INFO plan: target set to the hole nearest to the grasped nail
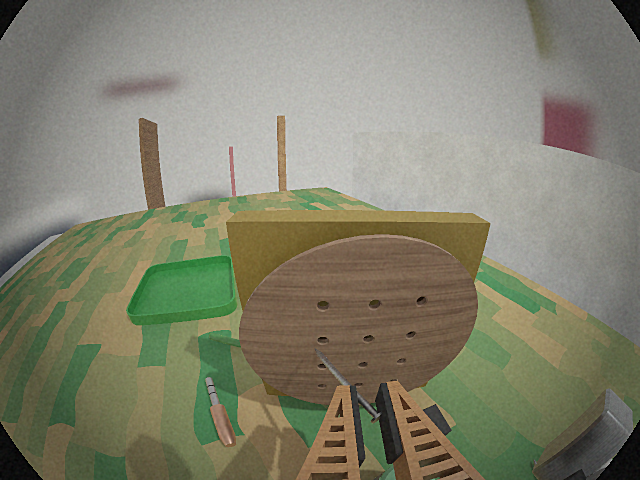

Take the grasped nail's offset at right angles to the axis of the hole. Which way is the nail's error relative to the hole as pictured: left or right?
Left
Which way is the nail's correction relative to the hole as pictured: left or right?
Right
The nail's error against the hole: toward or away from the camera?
Away
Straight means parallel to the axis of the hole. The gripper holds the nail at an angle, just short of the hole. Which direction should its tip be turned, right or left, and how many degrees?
Right, 32.2 degrees
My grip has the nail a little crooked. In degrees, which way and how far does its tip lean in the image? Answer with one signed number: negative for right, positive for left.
32.2°
